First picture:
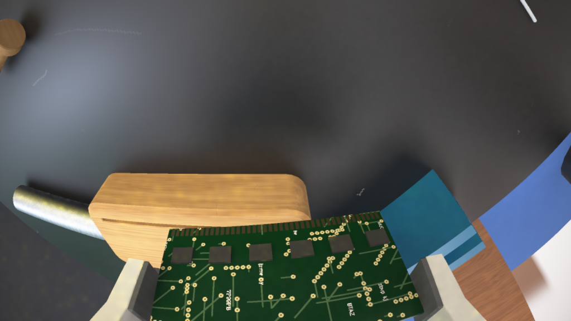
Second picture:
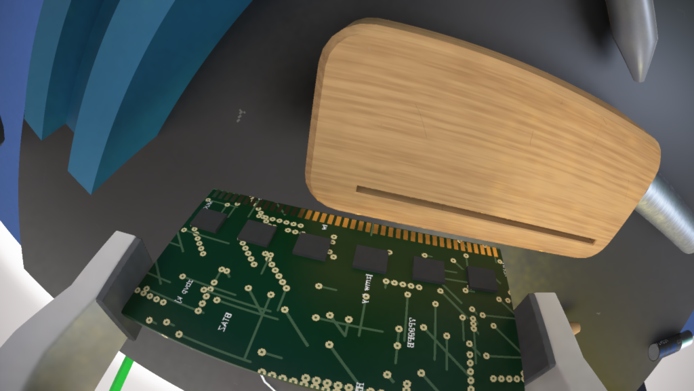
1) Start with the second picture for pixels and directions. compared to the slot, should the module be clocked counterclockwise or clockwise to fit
clockwise
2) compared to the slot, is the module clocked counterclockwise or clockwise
counterclockwise
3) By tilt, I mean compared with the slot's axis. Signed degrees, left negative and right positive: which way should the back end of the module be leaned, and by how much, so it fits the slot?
+3°
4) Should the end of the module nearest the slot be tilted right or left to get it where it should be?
left
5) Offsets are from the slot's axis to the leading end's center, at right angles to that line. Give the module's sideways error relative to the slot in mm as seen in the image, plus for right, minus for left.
-40.4 mm
